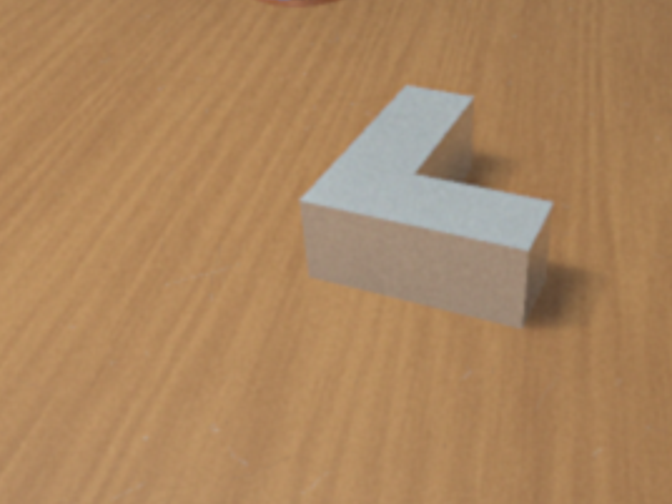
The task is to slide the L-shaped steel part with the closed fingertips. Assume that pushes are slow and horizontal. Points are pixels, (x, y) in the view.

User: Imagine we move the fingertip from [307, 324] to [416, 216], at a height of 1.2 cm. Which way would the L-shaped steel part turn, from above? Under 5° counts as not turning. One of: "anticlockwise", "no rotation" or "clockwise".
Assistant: no rotation
